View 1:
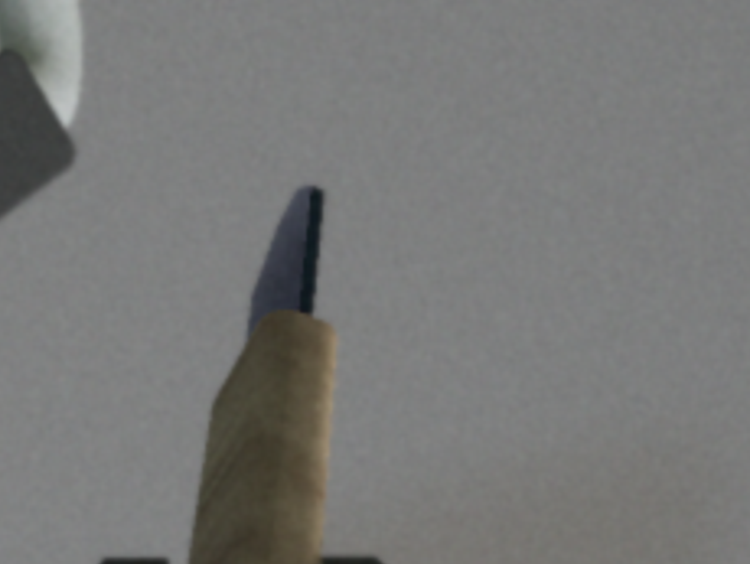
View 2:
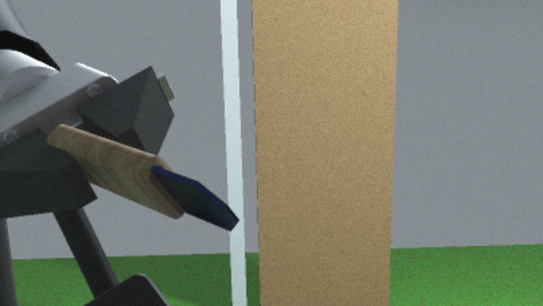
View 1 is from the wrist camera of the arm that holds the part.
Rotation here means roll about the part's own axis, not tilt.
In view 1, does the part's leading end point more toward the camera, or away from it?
Away
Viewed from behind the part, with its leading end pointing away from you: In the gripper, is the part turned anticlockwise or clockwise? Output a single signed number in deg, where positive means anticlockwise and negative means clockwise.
-15
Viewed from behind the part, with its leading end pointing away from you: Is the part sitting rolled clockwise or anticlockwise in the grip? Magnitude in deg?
15° clockwise
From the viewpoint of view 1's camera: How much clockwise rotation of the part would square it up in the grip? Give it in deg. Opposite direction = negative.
-15
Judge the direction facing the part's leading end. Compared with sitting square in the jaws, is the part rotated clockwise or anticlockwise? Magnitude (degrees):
15° anticlockwise
